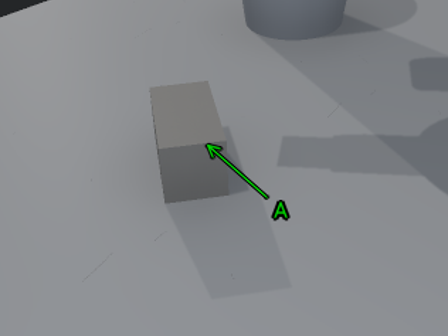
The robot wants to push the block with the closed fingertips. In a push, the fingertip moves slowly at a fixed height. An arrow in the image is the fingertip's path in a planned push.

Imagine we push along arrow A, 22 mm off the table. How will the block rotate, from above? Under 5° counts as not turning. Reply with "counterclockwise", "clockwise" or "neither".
neither
